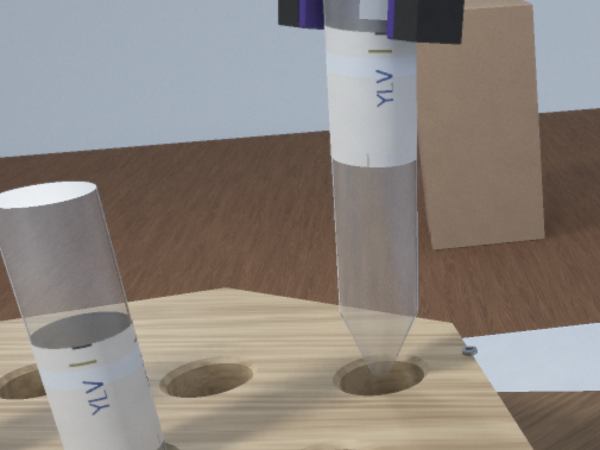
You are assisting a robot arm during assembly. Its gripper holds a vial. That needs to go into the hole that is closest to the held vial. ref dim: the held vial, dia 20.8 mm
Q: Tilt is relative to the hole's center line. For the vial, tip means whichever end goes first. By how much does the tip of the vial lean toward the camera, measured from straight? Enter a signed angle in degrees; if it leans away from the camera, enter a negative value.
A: -4°
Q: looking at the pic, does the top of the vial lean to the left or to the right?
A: right
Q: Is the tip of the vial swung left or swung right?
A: It's swung left.
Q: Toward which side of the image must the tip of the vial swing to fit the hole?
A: Right
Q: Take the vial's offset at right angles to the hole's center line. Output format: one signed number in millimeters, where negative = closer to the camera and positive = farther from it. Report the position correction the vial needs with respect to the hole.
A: 4
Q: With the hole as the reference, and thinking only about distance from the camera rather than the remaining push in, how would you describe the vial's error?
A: Closer to the camera than the target
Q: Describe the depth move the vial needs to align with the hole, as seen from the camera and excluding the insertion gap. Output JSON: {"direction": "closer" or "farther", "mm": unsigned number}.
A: {"direction": "farther", "mm": 4}
